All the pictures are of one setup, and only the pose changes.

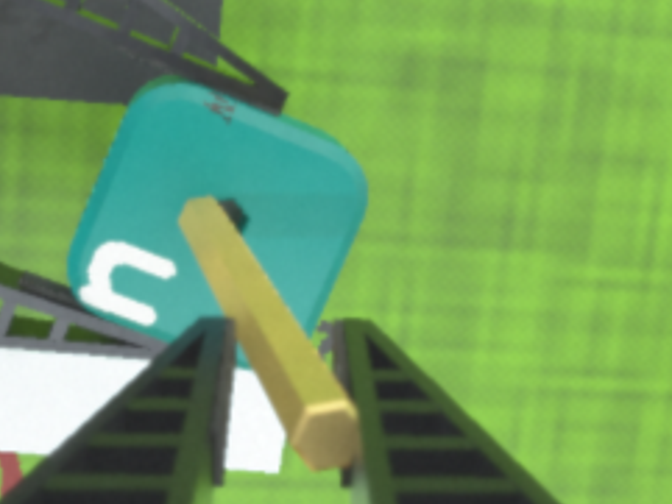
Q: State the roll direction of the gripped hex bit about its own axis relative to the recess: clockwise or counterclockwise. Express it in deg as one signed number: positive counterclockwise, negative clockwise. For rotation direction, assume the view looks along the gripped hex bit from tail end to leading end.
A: -1

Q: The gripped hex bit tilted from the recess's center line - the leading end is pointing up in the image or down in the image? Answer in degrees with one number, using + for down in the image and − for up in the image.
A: -3

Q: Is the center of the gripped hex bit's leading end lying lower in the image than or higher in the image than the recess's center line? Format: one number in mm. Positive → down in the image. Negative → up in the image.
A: -1.1

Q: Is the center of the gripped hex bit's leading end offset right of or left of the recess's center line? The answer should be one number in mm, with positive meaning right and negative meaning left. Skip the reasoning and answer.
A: -2.9

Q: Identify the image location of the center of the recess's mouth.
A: (223, 222)

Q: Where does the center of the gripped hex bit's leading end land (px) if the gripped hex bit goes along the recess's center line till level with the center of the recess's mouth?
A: (201, 215)

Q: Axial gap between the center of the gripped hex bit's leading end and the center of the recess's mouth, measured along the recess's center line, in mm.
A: Hard to tell when looking along the axis: probably 0 to 9 mm. A look from the side would help.

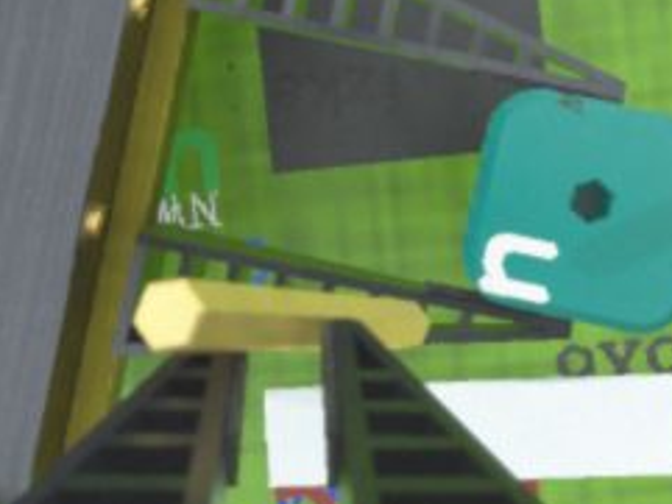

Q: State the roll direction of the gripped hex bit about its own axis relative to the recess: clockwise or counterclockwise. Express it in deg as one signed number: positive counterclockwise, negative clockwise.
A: -8

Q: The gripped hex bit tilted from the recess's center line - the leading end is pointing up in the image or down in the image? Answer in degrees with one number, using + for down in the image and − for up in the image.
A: 10

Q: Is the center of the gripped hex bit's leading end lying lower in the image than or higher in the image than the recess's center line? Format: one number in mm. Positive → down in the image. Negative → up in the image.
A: 14.9

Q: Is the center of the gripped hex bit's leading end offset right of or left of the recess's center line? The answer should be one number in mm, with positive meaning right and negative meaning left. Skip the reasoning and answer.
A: -27.3

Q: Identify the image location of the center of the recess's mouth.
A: (592, 201)

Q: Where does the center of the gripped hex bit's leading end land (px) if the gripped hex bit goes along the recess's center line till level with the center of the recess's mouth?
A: (414, 295)

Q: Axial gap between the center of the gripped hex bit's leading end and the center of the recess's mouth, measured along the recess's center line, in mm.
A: Hard to tell when looking along the axis: probably 15 to 36 mm. A look from the side would help.

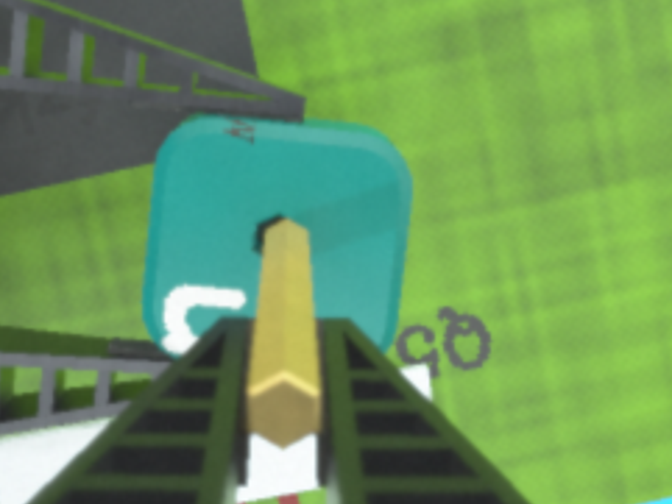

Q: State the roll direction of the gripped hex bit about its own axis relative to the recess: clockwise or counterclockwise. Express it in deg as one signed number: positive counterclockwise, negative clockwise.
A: 5

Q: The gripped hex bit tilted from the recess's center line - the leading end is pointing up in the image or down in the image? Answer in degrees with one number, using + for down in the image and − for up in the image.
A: 0

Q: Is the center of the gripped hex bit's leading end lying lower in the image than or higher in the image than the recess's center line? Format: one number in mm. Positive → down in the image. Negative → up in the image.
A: 0.1

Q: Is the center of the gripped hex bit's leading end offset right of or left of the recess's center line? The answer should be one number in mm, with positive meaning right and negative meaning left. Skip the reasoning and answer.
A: 1.3

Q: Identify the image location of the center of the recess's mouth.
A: (276, 239)

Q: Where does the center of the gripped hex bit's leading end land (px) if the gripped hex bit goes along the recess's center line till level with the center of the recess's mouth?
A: (286, 240)

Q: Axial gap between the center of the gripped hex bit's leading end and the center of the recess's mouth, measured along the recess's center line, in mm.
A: Hard to tell when looking along the axis: probably 0 to 8 mm. A look from the side would help.

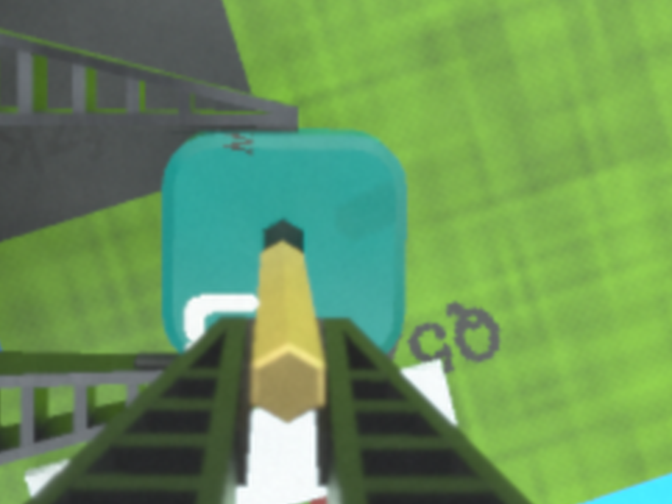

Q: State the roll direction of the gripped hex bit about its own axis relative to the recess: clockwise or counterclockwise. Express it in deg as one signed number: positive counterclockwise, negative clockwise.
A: 0

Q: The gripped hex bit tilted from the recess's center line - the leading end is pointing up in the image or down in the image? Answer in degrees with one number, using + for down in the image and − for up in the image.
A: 2

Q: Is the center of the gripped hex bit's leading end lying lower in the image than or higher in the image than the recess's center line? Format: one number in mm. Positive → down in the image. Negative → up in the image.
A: 1.3

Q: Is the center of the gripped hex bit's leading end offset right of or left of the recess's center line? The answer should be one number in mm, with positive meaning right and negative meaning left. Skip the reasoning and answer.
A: -0.2

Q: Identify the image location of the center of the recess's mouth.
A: (283, 243)

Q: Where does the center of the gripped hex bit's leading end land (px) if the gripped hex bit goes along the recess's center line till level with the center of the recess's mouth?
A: (281, 251)

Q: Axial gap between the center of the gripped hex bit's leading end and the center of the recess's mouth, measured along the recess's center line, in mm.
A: Hard to tell when looking along the axis: probably 0 to 18 mm. A look from the side would help.

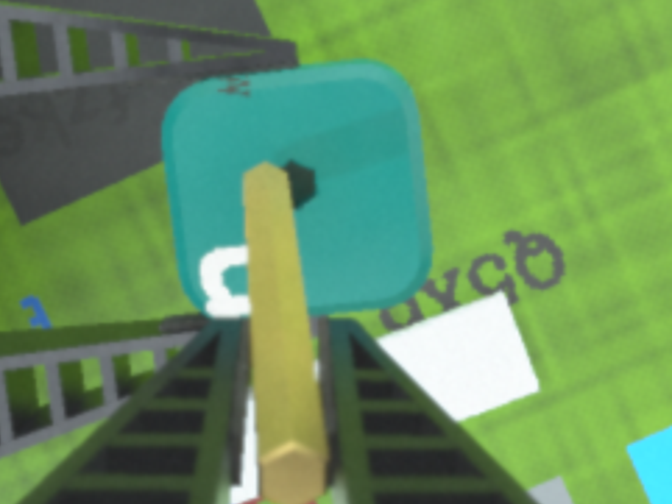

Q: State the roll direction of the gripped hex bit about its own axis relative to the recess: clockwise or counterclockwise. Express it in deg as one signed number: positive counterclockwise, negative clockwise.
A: -8

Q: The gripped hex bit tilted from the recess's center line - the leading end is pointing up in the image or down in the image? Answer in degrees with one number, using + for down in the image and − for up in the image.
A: -11

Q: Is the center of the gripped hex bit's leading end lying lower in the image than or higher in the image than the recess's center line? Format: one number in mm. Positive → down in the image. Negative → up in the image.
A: -0.8

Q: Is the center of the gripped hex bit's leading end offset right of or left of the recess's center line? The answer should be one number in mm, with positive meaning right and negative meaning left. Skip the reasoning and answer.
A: -3.6

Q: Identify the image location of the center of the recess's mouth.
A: (294, 186)

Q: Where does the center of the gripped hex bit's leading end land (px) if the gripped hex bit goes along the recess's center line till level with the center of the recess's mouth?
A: (267, 180)

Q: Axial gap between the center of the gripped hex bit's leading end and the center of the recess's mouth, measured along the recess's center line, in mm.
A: Hard to tell when looking along the axis: probably 0 to 10 mm. A look from the side would help.

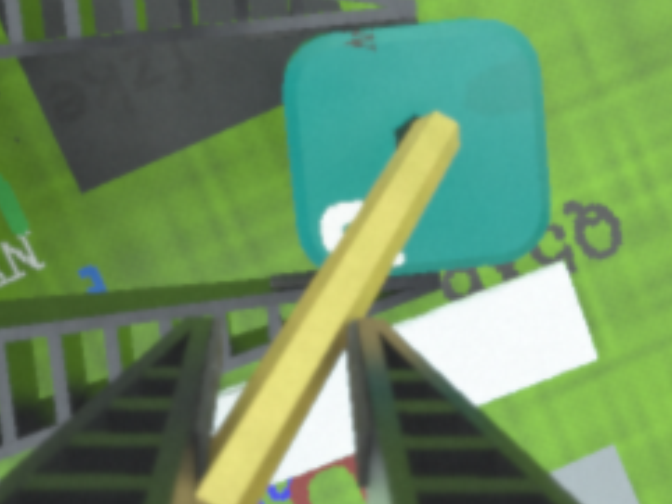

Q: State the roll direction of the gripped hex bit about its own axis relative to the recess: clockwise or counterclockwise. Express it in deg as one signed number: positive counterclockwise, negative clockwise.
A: -2

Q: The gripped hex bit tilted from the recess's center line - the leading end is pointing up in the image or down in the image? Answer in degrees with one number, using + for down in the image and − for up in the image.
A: -22

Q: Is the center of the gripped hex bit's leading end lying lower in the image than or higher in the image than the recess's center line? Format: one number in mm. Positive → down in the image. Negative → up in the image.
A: -2.1

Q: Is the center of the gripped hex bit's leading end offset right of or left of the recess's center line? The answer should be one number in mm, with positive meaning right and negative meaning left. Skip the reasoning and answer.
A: 1.8

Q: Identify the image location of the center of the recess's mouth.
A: (417, 140)

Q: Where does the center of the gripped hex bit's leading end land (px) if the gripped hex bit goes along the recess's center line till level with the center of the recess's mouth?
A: (430, 125)

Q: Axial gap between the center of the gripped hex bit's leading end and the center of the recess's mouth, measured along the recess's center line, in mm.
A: Hard to tell when looking along the axis: probably 0 to 16 mm. A look from the side would help.
